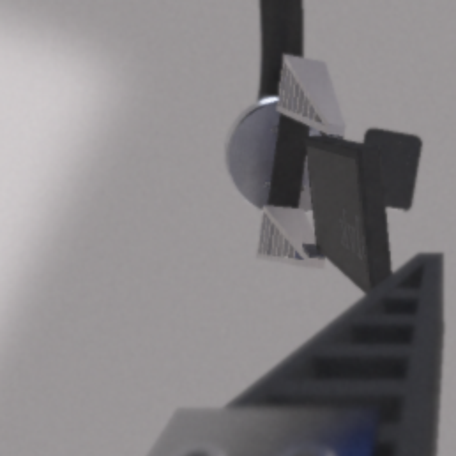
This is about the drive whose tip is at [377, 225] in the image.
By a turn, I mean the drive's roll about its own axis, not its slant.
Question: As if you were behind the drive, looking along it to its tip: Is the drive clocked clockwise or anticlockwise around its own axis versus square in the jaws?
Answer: clockwise
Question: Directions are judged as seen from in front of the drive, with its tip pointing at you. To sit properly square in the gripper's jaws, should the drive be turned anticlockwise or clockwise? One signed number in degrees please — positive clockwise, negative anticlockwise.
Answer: +13.5
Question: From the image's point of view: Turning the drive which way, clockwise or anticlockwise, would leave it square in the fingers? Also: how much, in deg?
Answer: clockwise, 13.5 deg
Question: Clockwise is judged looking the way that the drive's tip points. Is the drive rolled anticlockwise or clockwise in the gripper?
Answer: clockwise
